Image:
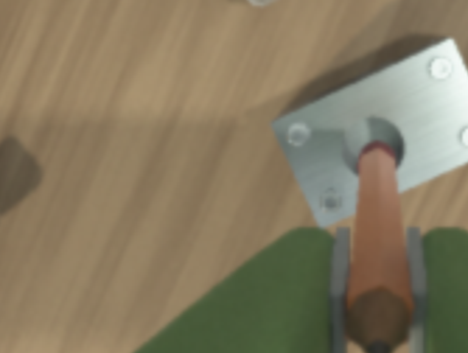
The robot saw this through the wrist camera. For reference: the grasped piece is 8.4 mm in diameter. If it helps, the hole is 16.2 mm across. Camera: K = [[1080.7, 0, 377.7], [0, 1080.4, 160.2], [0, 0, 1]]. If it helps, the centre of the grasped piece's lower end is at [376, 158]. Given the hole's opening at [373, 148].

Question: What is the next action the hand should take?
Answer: It's lined up and straight, so guide it straight in.
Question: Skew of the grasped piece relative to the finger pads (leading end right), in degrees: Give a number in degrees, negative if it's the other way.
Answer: 0
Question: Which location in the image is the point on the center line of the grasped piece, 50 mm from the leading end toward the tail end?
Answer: [377, 195]
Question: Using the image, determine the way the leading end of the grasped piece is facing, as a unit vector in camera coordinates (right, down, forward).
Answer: [0.00, -0.14, 0.99]
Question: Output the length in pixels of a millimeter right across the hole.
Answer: 4.0
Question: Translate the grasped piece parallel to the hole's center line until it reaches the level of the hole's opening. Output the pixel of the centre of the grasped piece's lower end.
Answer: [376, 144]
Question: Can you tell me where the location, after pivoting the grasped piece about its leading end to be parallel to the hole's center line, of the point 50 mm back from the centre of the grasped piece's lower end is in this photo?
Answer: [376, 195]
